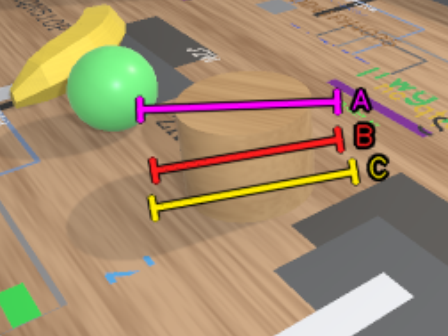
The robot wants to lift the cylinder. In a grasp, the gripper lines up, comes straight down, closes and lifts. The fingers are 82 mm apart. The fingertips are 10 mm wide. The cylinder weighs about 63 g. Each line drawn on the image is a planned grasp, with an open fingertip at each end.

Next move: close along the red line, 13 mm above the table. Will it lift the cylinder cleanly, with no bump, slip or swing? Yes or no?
Yes
